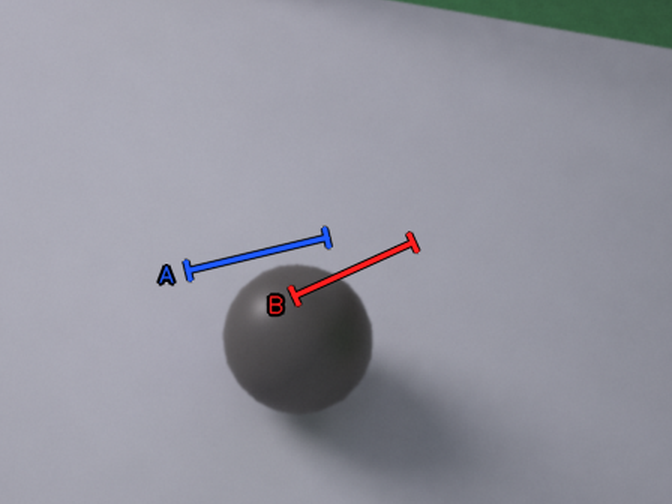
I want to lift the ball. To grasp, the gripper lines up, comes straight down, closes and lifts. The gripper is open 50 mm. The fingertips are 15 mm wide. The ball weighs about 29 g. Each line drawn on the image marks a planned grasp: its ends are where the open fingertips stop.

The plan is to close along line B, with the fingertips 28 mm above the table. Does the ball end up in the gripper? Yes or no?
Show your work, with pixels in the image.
Open fingertips: (294, 295) and (412, 242)
Way in: a finger hits the ball at (300, 284).
Answer: No
